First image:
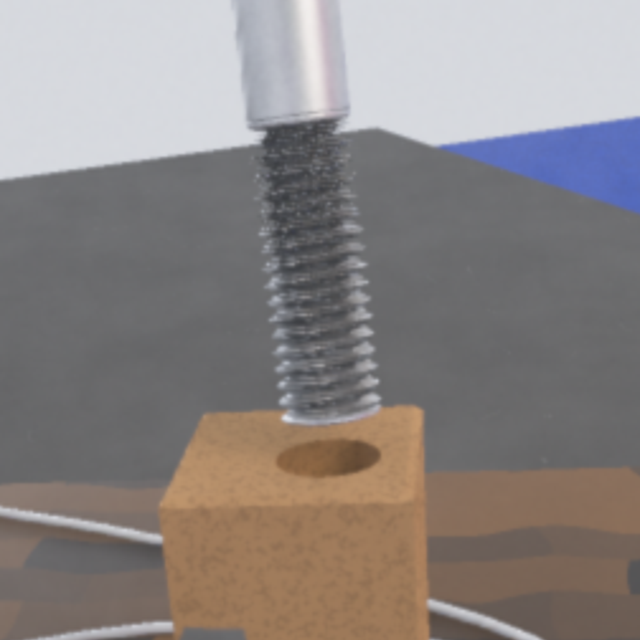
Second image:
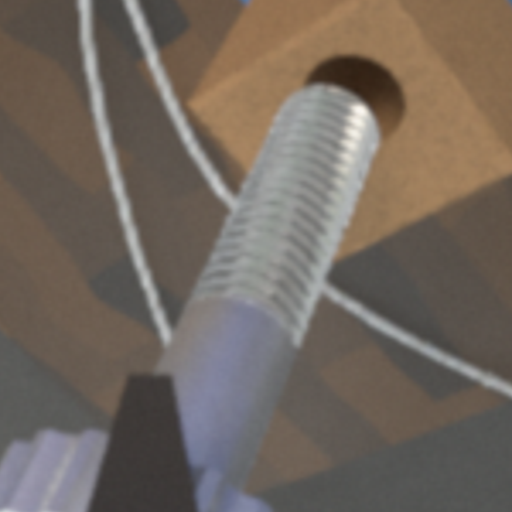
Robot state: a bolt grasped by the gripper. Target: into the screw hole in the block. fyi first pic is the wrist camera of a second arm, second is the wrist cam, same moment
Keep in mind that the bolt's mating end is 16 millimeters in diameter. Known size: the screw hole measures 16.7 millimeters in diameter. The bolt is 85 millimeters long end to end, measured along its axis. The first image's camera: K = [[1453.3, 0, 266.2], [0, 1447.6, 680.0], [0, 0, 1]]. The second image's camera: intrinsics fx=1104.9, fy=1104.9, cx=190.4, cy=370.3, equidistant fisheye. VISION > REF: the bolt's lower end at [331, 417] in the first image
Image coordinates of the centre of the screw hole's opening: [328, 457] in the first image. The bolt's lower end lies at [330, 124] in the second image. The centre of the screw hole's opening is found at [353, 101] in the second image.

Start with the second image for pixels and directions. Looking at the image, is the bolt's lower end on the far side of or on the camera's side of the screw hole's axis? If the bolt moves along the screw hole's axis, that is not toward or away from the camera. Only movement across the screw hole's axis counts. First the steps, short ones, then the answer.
The second image: tip at [330, 124], screw hole at [353, 101]
The first image: tip at [331, 417], screw hole at [328, 457]
Let g be the gap along the axis, d the offset away from the second image's camera, and s the offset to the right in the second image
s ≈ -2.2 mm
In the second image it looks 4.6 mm out along the axis: 0.5 g + 0.87 d + 0.01 s = 4.6
In the first image it looks 6.2 mm out along the axis: 0.93 g + 0.31 d - 0.18 s = 6.2
Solving: g = 5.5 mm, d = 2.1 mm
Final answer: far side

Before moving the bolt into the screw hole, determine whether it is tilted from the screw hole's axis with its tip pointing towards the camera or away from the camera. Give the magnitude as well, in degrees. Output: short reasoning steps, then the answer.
Tip at [330, 124]
50 mm back along its center line: [224, 368]
If it were straight, that would be at [255, 330]
The difference has a component of 50.6 px away from the camera
At about 5.84 px/mm, that's 50.6 / 5.84 = 8.7 mm
Its rear end leans asin(8.7 / 50) = 10° that way, so its tip points towards the camera
Final answer: 10° towards

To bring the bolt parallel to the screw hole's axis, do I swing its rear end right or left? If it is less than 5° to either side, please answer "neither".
neither
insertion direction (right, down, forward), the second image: [0.28, -0.67, 0.69]
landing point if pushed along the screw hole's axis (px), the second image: [336, 107]
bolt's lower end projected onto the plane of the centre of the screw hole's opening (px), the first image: [333, 450]

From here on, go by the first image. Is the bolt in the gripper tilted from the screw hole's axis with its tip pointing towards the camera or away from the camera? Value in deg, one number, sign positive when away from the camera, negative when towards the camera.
-10
